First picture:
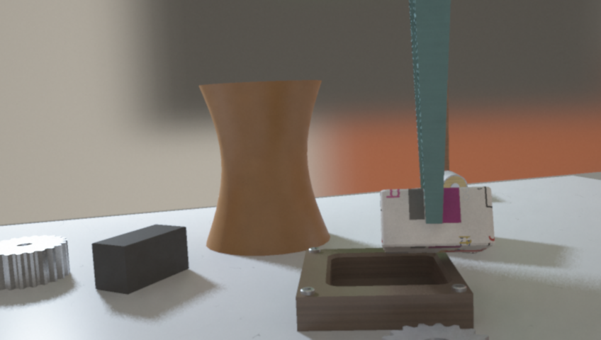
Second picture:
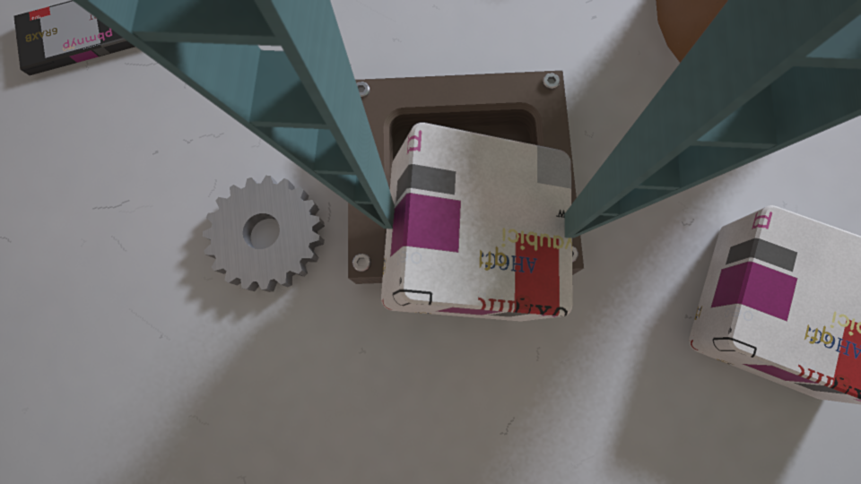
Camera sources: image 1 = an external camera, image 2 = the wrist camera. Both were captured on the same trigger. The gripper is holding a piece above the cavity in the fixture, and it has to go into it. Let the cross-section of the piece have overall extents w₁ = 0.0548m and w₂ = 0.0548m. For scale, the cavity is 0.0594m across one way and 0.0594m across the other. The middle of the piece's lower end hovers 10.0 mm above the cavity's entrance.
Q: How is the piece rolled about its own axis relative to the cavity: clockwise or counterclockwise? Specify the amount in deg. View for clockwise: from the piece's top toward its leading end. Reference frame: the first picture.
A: clockwise, 5 degrees
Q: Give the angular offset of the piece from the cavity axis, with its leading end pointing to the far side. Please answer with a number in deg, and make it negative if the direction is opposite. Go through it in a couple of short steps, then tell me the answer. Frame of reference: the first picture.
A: If it were straight, the piece would be seen about 75° from end-on
It's seen about 94° from end-on
Its top leans 94 - 75 = 19° to the far side, so its leading end points to the near side
Final answer: -19
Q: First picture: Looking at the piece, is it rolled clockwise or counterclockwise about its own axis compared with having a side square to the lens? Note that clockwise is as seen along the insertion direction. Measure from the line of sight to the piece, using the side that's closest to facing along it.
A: counterclockwise
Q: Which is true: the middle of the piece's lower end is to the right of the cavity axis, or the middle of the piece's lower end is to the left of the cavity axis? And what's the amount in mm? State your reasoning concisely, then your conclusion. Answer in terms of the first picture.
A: Leading end at (435, 249), cavity at (385, 267)
Gap along the axis ≈ 10.0 mm
Pushed straight in, it lands at (435, 267)
Its miss has a component of 50.4 px right
Scale that way ≈ 1.89 px/mm
Offset = 50.4 / 1.89 = 26.7 mm
Final answer: right, 26.7 mm
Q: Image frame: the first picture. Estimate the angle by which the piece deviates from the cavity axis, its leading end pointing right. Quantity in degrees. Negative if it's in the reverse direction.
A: 1
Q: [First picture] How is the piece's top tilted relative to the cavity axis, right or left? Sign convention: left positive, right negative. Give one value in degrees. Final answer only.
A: 1
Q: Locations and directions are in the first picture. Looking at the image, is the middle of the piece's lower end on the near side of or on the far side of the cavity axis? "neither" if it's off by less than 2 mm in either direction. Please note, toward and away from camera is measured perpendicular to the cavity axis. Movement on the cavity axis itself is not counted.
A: neither
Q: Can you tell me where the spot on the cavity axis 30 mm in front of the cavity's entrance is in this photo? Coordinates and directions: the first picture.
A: (383, 212)
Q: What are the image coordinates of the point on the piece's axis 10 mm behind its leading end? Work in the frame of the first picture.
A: (434, 230)
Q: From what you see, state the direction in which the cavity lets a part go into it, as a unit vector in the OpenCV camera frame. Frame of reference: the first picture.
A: [0.04, 0.99, 0.12]
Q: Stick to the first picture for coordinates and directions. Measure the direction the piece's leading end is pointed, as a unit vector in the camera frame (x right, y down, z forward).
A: [0.00, 0.98, -0.20]
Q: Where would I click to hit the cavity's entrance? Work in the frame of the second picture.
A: (465, 178)
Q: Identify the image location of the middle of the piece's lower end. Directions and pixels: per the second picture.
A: (461, 239)
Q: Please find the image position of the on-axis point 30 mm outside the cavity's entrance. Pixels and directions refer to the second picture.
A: (469, 146)
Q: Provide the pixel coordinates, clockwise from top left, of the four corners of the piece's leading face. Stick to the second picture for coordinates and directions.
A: (394, 158), (528, 181), (526, 319), (382, 307)
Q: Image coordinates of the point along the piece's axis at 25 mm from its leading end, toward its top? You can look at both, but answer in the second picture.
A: (489, 222)
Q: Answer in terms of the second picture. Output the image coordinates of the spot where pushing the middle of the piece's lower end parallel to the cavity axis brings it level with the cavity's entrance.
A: (460, 245)
